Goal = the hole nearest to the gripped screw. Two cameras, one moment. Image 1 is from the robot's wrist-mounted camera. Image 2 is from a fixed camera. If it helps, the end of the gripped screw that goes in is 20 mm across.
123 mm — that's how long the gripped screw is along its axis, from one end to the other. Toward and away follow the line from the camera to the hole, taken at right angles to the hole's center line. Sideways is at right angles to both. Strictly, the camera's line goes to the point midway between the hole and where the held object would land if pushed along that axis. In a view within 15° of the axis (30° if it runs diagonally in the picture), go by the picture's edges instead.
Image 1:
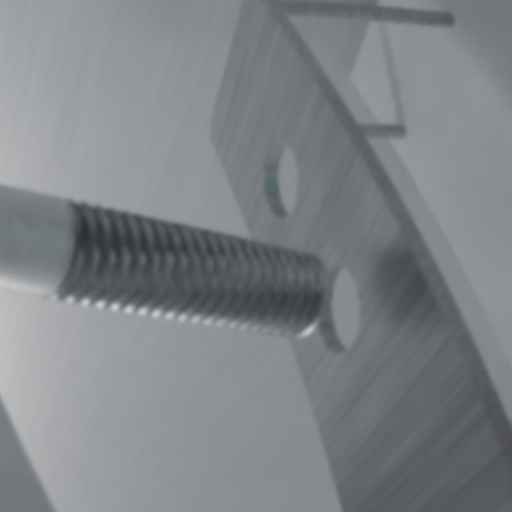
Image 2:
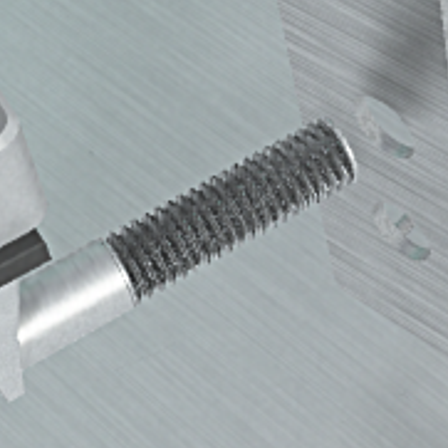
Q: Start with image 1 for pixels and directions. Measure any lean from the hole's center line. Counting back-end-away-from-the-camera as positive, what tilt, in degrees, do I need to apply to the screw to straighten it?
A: 15 degrees
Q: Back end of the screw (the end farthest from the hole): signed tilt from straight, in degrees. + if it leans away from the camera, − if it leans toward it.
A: -15°
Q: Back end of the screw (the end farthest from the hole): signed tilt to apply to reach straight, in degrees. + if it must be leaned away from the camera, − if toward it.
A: 15°
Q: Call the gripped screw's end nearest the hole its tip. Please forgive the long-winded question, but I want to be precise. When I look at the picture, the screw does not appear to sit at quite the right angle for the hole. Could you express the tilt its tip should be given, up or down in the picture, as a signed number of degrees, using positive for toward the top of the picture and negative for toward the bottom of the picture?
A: +10°
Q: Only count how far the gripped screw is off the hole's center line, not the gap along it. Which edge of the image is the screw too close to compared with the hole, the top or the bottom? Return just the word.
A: top
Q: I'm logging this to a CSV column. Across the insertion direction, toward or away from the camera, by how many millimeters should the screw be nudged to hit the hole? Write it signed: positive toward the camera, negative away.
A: -4.0
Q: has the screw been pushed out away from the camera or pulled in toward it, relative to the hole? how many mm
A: pulled in toward the camera, 4.0 mm
